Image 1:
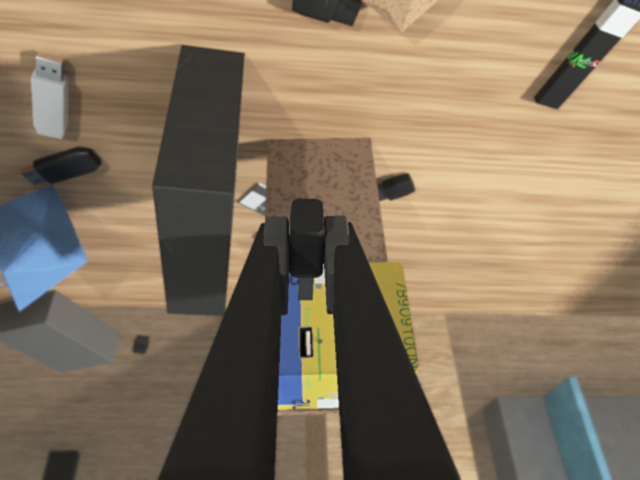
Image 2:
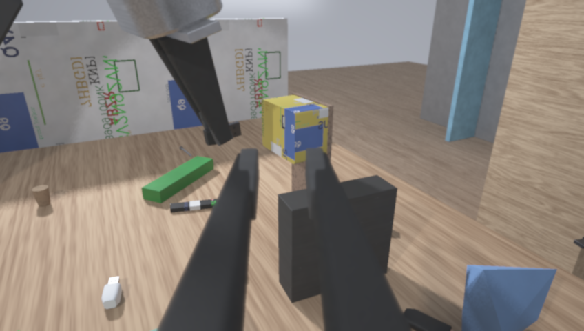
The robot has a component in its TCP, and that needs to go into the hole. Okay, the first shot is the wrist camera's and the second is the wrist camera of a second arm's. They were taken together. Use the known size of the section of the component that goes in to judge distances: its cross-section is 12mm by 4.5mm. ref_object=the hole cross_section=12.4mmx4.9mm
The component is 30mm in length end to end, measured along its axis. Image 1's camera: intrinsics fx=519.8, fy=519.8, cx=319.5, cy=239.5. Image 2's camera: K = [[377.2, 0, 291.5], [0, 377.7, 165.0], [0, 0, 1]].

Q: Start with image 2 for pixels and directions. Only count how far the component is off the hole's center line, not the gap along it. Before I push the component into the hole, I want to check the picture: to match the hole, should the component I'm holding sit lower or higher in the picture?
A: lower
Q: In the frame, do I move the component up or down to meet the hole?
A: down
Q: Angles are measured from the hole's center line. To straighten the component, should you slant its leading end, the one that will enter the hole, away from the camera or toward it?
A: away
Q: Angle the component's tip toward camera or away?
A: away
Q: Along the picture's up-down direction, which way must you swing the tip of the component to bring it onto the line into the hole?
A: Downward
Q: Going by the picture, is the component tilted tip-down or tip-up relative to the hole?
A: tip-up
